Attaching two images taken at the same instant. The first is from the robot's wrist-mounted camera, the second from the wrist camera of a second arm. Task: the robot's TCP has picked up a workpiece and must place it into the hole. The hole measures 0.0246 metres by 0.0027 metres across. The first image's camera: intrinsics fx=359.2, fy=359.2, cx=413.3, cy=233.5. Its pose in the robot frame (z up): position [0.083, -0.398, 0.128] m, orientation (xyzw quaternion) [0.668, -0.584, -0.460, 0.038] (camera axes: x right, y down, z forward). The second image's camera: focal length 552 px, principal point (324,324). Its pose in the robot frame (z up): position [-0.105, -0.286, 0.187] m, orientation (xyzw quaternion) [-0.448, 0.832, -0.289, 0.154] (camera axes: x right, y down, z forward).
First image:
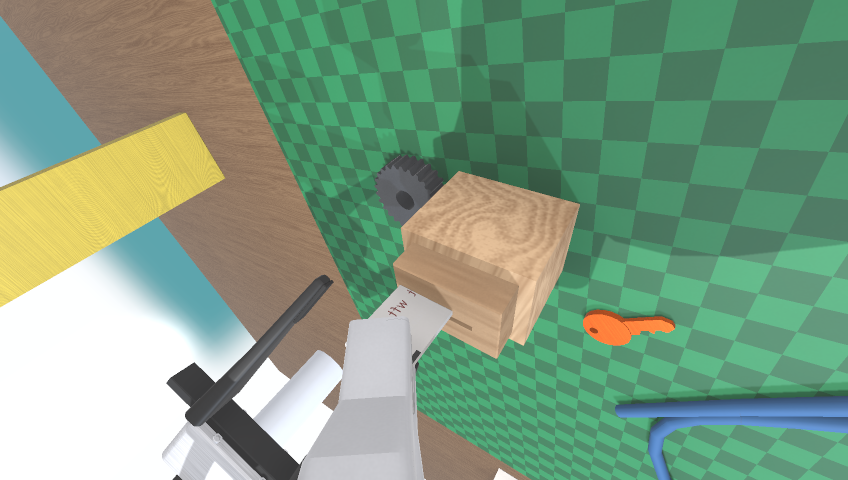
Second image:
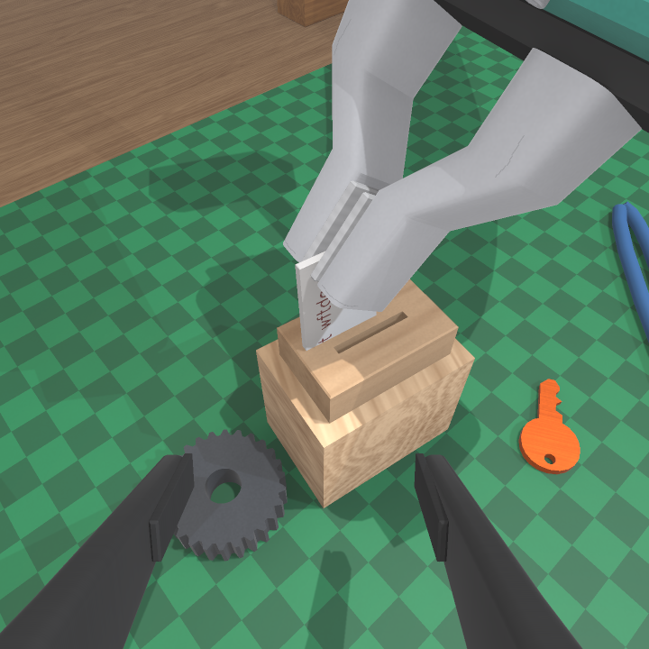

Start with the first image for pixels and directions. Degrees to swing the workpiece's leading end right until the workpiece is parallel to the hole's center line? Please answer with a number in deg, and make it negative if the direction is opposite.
-1.4
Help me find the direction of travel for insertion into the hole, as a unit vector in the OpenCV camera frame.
[0.57, -0.59, 0.57]
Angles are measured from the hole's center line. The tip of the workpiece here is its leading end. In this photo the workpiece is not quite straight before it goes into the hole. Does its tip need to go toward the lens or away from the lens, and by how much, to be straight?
Toward the lens, 2.1°
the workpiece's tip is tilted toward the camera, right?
no
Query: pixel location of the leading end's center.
(425,298)
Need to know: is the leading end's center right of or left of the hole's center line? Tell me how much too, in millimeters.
Left, 9.0 mm
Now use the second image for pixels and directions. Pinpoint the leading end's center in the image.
(340,330)
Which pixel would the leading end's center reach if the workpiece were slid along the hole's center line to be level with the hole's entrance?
(340,331)
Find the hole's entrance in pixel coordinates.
(371,331)
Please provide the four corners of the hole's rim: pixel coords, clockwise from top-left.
(333,347), (402,311), (408,317), (338,353)
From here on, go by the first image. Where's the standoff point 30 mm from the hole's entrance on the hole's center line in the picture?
(396,379)
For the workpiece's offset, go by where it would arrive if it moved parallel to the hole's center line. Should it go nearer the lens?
No
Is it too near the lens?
Yes
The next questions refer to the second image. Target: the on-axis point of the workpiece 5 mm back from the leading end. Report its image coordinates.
(340,319)
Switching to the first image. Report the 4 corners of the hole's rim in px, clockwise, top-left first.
(416,299), (472,327), (472,331), (417,303)
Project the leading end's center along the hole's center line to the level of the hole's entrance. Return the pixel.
(426,298)
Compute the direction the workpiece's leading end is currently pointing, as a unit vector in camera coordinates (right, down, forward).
[0.58, -0.55, 0.60]
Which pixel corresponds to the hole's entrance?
(443,314)
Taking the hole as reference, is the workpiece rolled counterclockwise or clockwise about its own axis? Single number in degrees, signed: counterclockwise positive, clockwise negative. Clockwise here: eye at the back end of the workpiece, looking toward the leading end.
-0.5
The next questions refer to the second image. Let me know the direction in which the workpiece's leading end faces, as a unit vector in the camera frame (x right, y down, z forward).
[0.03, 0.64, 0.76]
